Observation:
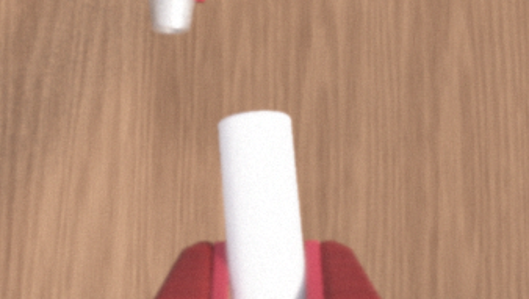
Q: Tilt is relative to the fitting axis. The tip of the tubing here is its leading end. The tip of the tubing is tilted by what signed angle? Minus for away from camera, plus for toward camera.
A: -7°

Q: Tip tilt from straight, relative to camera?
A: 7° away from the camera.

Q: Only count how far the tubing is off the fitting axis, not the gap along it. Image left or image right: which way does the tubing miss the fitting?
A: Image right

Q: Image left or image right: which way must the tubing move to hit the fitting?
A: Image left

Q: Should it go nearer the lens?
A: No

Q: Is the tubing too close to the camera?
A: Yes.

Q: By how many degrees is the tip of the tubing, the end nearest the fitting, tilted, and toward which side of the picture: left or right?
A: 4° to the left

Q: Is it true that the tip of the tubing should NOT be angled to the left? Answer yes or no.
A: yes
